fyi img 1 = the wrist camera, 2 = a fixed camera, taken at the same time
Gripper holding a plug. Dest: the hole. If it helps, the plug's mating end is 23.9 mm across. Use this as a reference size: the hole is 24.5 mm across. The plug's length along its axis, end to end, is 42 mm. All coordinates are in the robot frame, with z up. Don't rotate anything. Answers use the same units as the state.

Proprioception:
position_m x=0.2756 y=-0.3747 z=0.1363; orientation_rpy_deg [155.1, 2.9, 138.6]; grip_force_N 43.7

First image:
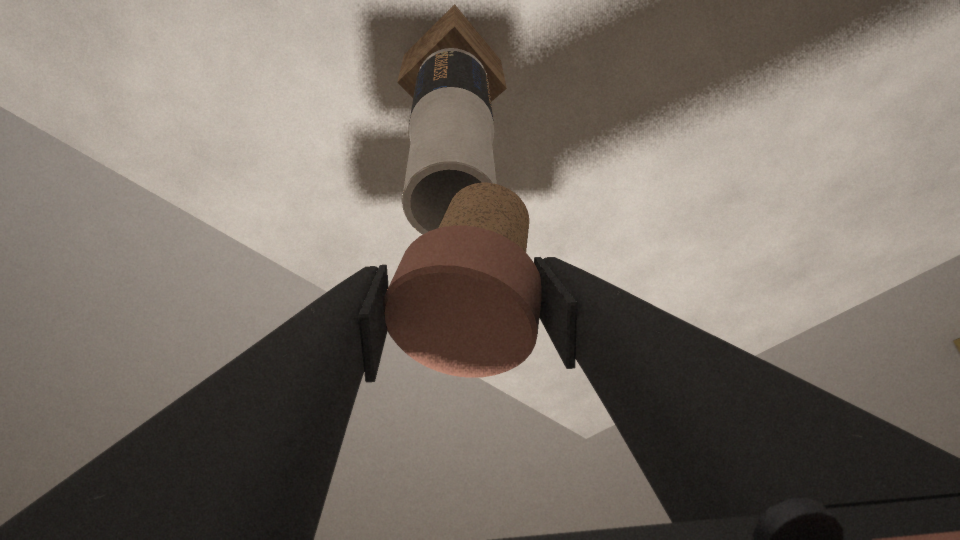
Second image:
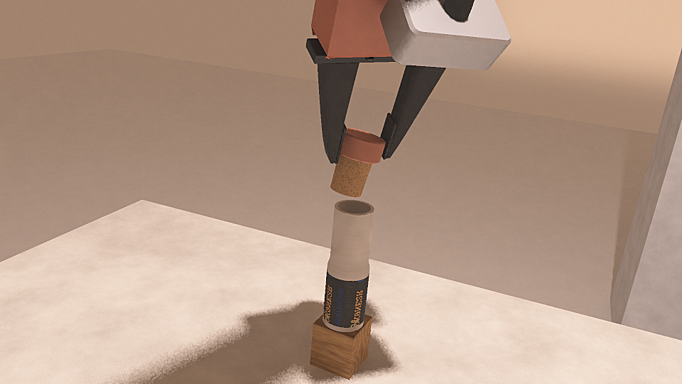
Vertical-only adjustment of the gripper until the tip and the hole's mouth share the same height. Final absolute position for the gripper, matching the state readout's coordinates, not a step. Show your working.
Now at x=0.2756 y=-0.3747 z=0.1363
Move by x=0.0000 y=0.0000 z=-0.0153
x: 0.2756 + 0.0000 = 0.2756
y: -0.3747 + 0.0000 = -0.3747
z: 0.1363 - 0.0153 = 0.1210
Final answer: x=0.2756 y=-0.3747 z=0.1210
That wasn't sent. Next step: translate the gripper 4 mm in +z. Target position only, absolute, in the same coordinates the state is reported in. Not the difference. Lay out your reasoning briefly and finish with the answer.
Now at x=0.2756 y=-0.3747 z=0.1363
Move by x=0.0000 y=0.0000 z=0.0040
x: 0.2756 + 0.0000 = 0.2756
y: -0.3747 + 0.0000 = -0.3747
z: 0.1363 + 0.0040 = 0.1403
Final answer: x=0.2756 y=-0.3747 z=0.1403
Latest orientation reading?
[155.1, 2.9, 138.6]
